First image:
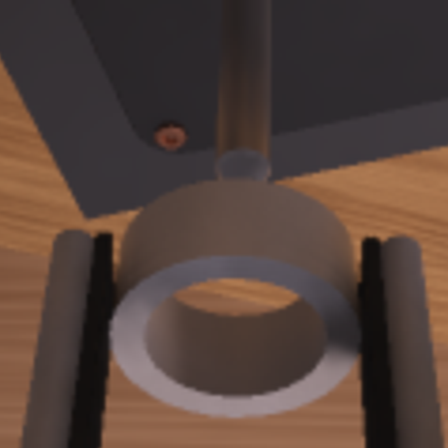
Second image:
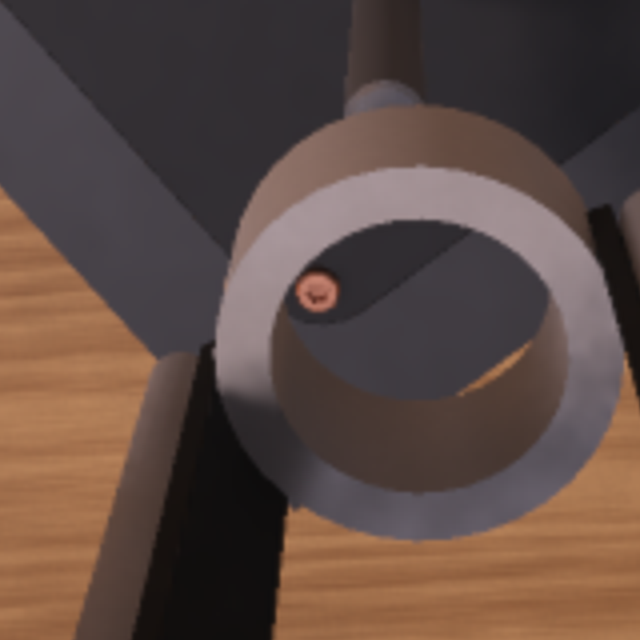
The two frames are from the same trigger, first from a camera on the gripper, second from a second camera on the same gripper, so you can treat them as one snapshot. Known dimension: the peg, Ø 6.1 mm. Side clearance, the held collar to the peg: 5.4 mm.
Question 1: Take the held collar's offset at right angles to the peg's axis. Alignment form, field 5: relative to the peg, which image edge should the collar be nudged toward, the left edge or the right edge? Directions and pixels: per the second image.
Left edge
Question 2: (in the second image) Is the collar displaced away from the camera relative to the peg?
Yes
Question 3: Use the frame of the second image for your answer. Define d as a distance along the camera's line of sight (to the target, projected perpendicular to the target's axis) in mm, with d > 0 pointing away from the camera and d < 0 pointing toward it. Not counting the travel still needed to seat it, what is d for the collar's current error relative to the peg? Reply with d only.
3.8
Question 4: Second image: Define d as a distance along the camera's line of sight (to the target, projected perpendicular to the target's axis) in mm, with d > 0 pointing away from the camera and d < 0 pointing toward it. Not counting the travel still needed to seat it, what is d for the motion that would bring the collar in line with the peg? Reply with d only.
-3.8
